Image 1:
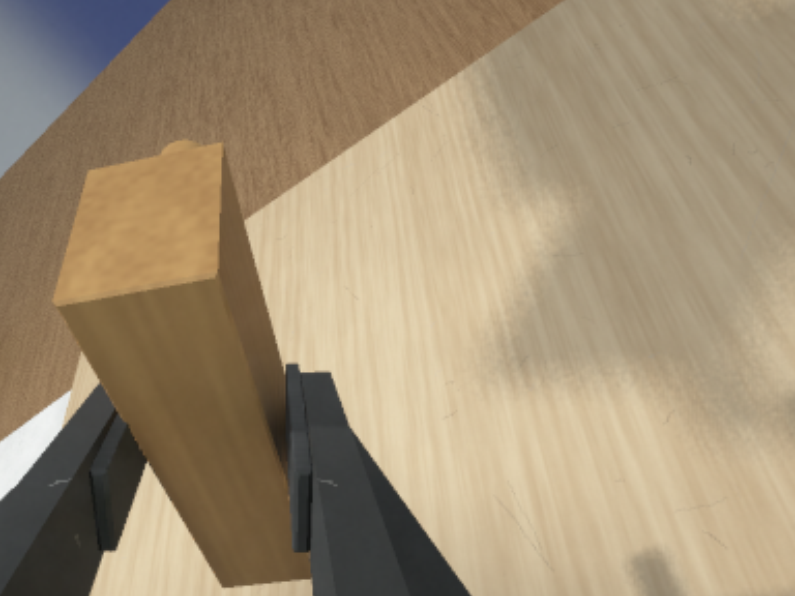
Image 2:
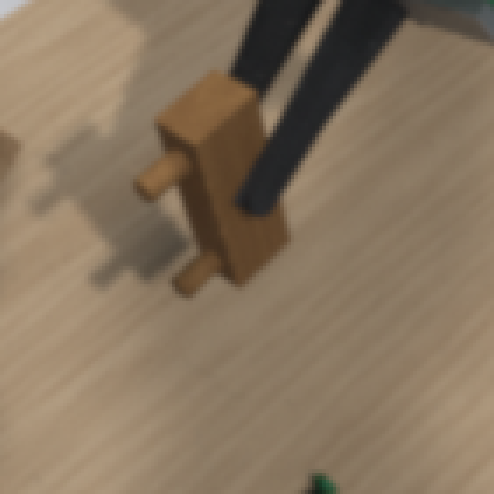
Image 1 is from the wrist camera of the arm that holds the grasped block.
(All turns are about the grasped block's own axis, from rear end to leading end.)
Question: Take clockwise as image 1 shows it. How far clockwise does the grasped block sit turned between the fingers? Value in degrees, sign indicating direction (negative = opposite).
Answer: -11

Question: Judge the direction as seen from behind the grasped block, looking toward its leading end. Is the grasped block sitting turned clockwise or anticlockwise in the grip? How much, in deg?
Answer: 11° anticlockwise

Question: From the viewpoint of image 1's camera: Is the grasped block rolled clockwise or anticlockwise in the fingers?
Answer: Anticlockwise

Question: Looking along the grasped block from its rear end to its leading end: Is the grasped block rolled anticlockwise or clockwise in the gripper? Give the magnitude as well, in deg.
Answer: 11° anticlockwise
